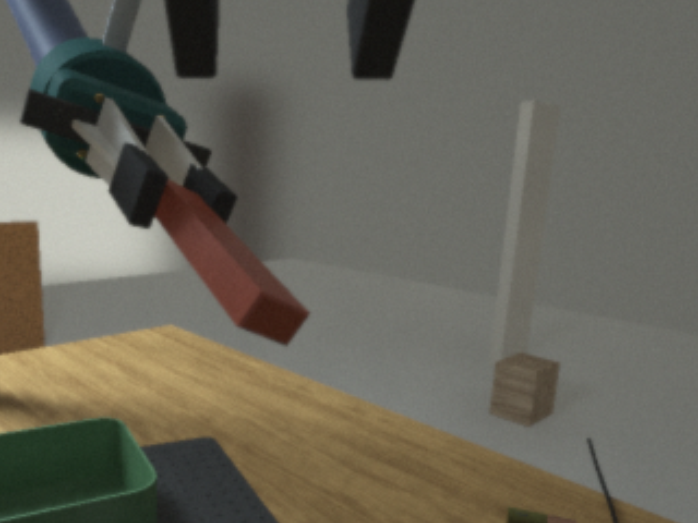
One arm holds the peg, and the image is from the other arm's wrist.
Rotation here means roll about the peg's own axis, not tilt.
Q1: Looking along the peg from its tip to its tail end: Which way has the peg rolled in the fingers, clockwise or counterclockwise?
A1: Clockwise
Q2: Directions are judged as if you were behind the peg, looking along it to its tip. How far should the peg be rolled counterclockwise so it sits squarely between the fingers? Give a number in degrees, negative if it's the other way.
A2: -12
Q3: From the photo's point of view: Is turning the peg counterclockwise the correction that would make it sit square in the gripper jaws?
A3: Yes
